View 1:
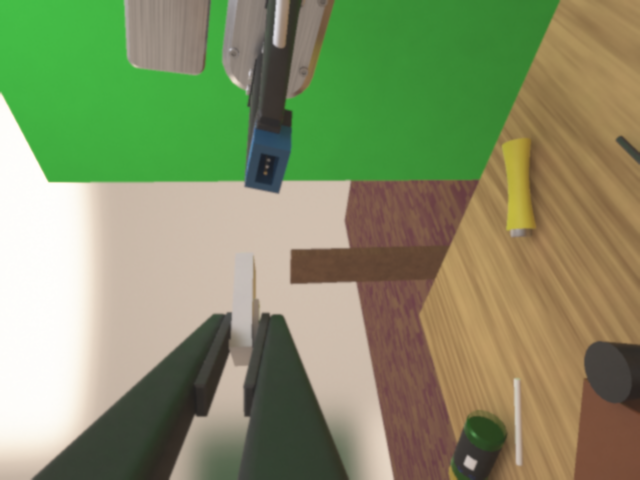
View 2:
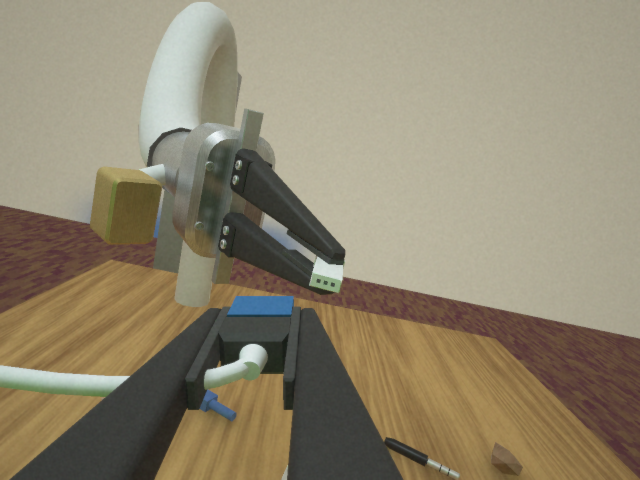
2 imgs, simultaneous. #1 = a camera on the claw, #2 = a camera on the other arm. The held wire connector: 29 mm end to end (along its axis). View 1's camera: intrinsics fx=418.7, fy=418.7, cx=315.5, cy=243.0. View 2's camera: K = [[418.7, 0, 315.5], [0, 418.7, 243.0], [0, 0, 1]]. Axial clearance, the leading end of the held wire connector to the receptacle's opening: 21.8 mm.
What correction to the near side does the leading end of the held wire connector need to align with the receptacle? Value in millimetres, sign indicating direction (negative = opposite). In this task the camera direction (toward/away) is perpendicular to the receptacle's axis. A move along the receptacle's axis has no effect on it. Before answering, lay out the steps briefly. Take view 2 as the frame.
View 2: tip at (325, 282), receptacle at (265, 313)
View 1: tip at (246, 262), receptacle at (266, 169)
Let g be the gap along the axis, d the offset away from view 2's camera, and s the offset to the right in view 2
s ≈ 17.7 mm
In view 2 it looks 15.0 mm out along the axis: 0.43 g - 0.89 d + 0.15 s = 15.0
In view 1 it looks 27.3 mm out along the axis: 0.61 g + 0.79 s = 27.3
Solving: g = 21.8 mm, d = -3.3 mm
=> -3.3

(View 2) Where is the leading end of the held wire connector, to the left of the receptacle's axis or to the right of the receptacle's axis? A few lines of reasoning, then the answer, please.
Tip at (325, 282), receptacle at (265, 313)
Gap along the axis ≈ 21.8 mm
Pushed straight in, it lands at (327, 309)
Its miss has a component of 61.1 px right
Scale that way ≈ 3.46 px/mm
Offset = 61.1 / 3.46 = 17.7 mm
=> Right

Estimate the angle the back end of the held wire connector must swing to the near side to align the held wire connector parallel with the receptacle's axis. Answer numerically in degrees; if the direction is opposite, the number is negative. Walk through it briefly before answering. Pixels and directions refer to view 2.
Tip at (325, 282)
20 mm back along its center line: (328, 268)
If it were straight, that would be at (324, 264)
The difference has a component of 3.3 px to the far side
At about 2.47 px/mm, that's 3.3 / 2.47 = 1.3 mm
Its back end leans asin(1.3 / 20) = 4° that way, so its tip points to the near side
=> 4

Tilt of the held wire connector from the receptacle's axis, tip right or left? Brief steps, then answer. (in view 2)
Tip at (325, 282)
20 mm back along its center line: (328, 268)
If it were straight, that would be at (324, 264)
The difference has a component of 4.2 px right
At about 2.59 px/mm, that's 4.2 / 2.59 = 1.6 mm
Its back end leans asin(1.6 / 20) = 5° that way, so its tip points left
=> Left

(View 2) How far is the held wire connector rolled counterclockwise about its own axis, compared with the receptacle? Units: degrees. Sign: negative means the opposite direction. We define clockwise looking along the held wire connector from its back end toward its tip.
14
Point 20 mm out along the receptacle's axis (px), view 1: (262, 216)
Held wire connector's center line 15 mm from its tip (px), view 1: (244, 308)
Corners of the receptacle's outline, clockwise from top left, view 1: (260, 153), (279, 157), (272, 185), (254, 182)
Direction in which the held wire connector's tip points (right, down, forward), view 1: [-0.07, -0.79, 0.61]
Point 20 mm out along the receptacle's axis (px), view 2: (272, 288)
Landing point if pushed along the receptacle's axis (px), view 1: (252, 211)

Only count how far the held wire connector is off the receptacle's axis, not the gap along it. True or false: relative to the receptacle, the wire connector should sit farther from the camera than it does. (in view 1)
False

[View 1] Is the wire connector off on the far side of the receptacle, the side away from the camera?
Yes

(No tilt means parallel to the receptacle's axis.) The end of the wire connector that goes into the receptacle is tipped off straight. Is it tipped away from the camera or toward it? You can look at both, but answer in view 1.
toward

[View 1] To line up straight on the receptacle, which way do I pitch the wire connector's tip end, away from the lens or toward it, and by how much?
Away from the lens, 5°

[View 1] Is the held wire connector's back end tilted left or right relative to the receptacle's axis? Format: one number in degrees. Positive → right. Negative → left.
4
